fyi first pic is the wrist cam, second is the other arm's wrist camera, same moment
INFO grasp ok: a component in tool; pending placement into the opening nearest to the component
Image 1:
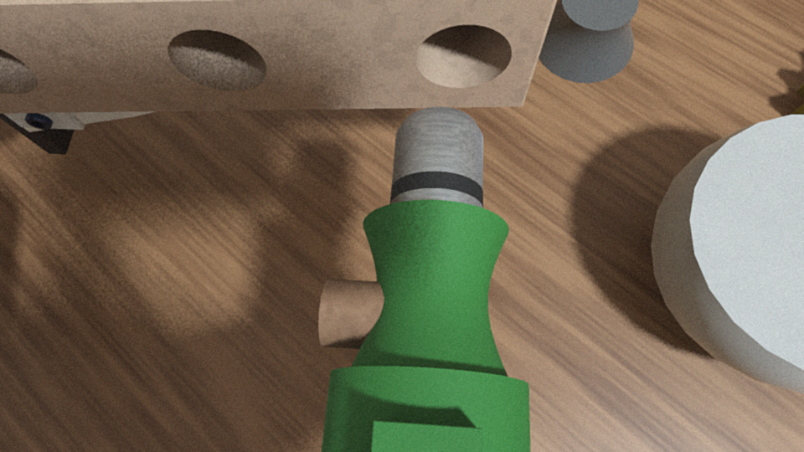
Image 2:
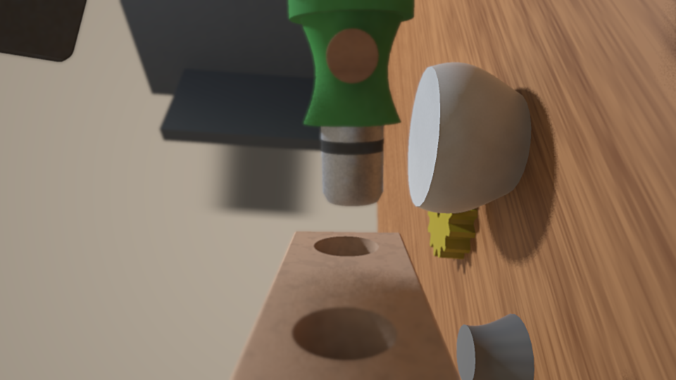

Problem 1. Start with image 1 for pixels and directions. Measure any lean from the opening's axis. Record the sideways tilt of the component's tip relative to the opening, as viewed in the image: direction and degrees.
Right, 3°
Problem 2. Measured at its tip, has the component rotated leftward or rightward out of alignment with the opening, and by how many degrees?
Rightward, 3°
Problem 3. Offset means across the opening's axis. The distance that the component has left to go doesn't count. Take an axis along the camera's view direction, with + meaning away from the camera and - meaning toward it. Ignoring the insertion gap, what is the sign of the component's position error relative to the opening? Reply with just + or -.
+
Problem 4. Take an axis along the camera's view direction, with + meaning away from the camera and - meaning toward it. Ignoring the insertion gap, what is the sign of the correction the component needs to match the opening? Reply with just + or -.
-
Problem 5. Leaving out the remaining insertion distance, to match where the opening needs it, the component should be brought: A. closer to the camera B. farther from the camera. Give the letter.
A
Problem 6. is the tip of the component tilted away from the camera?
yes
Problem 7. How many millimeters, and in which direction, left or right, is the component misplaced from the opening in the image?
4.2 mm, left
